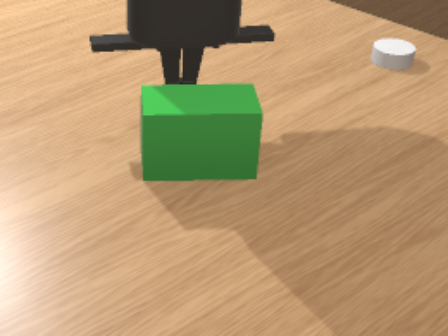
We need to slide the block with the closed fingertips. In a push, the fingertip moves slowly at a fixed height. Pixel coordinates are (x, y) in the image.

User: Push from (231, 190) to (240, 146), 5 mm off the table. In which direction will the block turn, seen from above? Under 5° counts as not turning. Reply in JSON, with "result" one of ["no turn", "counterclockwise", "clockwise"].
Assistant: {"result": "counterclockwise"}
